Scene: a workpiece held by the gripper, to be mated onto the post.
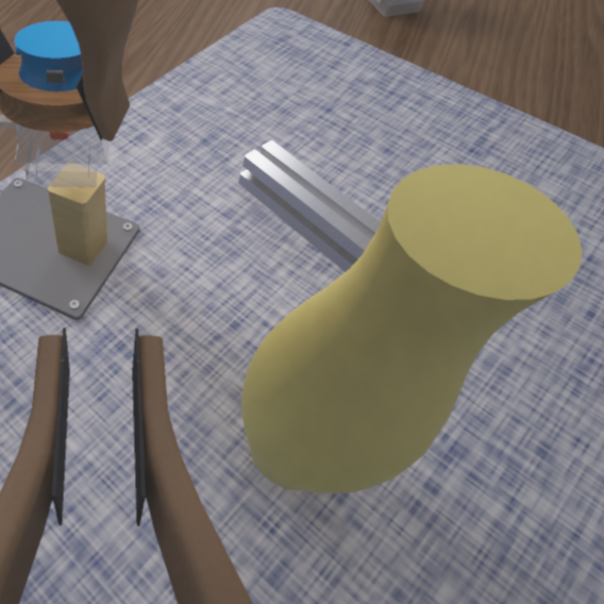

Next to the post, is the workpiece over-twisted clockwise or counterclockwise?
counterclockwise
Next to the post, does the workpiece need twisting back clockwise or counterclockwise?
clockwise
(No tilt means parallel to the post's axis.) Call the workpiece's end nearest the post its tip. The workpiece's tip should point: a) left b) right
b
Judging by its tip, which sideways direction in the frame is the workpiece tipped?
Left
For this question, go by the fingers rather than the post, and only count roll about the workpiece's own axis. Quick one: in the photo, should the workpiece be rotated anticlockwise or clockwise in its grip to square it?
It should be rotated clockwise in its grip.
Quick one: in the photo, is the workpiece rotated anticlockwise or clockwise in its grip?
It's rotated anticlockwise in its grip.
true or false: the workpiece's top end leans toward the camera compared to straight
false
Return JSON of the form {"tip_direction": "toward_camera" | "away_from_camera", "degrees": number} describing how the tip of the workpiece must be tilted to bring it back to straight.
{"tip_direction": "away_from_camera", "degrees": 4}
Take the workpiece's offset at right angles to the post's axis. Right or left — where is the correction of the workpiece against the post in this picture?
Right
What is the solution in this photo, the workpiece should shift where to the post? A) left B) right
B
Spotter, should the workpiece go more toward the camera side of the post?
No
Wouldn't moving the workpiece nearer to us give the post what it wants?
No
